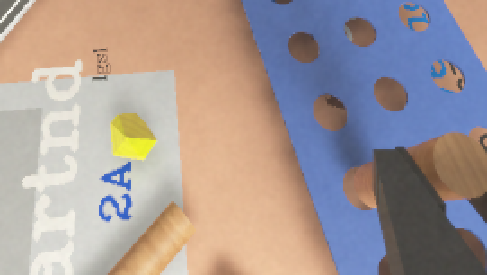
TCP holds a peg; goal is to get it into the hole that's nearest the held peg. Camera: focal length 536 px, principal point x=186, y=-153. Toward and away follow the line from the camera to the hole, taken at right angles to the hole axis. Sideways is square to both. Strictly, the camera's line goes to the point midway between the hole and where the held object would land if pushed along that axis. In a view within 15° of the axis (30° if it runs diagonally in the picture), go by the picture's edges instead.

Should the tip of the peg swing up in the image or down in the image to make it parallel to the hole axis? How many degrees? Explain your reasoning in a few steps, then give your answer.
Tip at x=373, y=185
50 mm back along its center line: x=430, y=171
If it were straight, that would be at x=430, y=153
The difference has a component of 15.8 px down in the image
At about 4.98 px/mm, that's 15.8 / 4.98 = 3.2 mm
Its back end leans asin(3.2 / 50) = 4° that way, so its tip points up in the image
=> Down, 4°
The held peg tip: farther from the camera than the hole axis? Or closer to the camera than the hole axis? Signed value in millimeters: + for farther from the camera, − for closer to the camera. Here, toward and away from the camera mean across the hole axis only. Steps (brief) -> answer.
Tip at x=373, y=185, hole at x=361, y=187
Gap along the axis ≈ 10.2 mm
Pushed straight in, it lands at x=364, y=190
Its miss has a component of 1.5 px farther from the camera
Scale that way ≈ 2.8 px/mm
Offset = 1.5 / 2.8 = 0.5 mm
=> 0.5
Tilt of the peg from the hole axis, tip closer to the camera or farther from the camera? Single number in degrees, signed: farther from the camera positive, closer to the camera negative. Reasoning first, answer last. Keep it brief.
If it were straight, the peg would be seen about 19° from end-on
It's seen about 17° from end-on
Its back end leans 19 - 17 = 2° closer to the camera, so its tip points farther from the camera
=> 2
